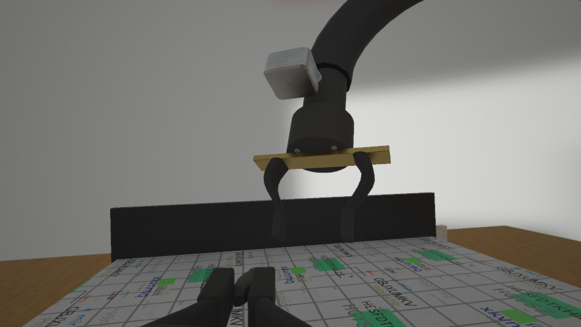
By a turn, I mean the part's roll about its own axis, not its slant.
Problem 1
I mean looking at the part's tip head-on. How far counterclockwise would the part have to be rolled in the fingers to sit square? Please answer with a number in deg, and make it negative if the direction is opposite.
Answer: 17
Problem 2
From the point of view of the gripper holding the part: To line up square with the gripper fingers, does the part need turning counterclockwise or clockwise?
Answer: clockwise
